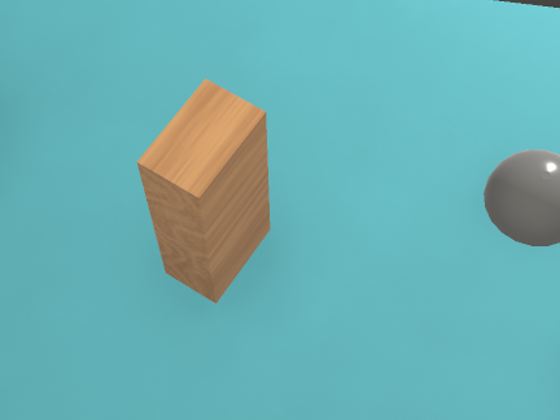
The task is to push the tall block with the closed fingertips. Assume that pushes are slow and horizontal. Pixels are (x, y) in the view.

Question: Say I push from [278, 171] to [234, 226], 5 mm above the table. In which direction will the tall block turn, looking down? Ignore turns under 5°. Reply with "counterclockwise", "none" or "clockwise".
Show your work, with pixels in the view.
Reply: In the view, it goes mostly down.
The center of mass is at [211, 199]. Projected to the push's height, it's at [217, 246].
The push's line passes through the center of mass.
Pushing down, through the center of mass, slides it with almost no turn.
Answer: none
